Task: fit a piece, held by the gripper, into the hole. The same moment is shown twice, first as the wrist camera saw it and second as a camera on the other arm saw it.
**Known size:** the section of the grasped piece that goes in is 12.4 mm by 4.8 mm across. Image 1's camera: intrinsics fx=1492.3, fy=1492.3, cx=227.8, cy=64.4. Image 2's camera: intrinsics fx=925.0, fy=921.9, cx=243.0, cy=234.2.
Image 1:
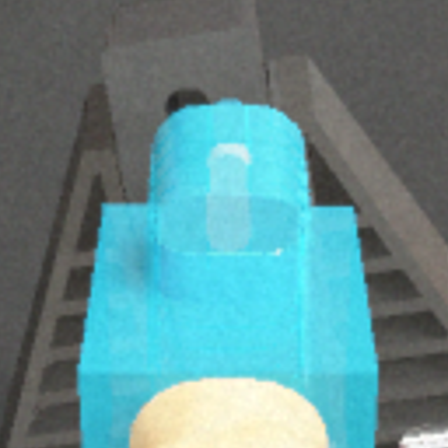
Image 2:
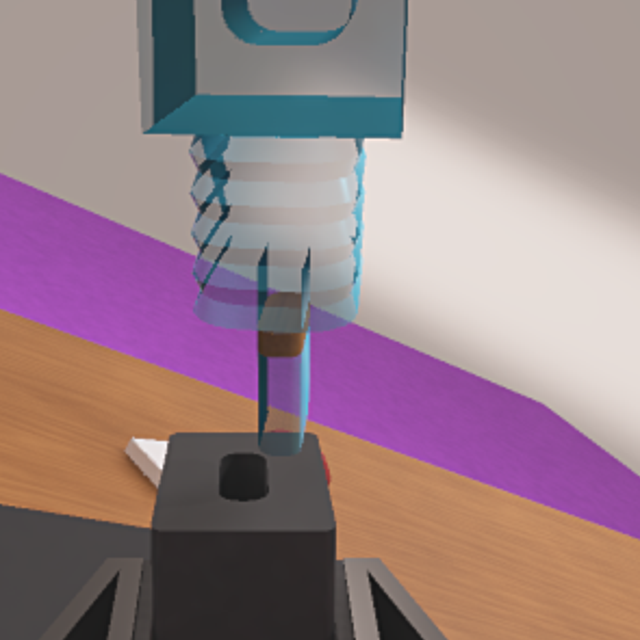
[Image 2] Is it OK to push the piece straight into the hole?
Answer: No. Tilt the piece's back end 7.7 degrees away from the camera, pivoting on its leading end. Twist it 9.0 degrees counterclockwise, as seen from its back end. Move the piece 4.7 mm left and 0.7 mm towards the camera. Then slide it straight in.
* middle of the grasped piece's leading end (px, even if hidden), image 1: (228, 143)
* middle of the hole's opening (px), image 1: (192, 138)
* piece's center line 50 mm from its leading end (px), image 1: (228, 398)
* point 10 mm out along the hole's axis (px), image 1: (190, 167)
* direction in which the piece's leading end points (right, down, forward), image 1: [0.00, -0.42, 0.91]
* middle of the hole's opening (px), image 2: (243, 475)
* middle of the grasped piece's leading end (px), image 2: (284, 429)
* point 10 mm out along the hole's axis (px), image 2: (243, 392)
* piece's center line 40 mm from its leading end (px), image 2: (285, 81)
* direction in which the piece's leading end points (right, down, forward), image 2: [0.01, 0.96, 0.29]
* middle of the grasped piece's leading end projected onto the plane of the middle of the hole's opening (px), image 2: (283, 473)
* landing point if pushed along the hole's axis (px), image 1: (229, 128)
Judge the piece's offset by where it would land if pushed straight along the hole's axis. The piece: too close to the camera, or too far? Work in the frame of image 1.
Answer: Too close
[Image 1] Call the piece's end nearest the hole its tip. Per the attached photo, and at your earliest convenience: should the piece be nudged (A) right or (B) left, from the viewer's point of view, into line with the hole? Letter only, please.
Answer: B
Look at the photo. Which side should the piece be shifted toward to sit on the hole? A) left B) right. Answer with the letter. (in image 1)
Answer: A
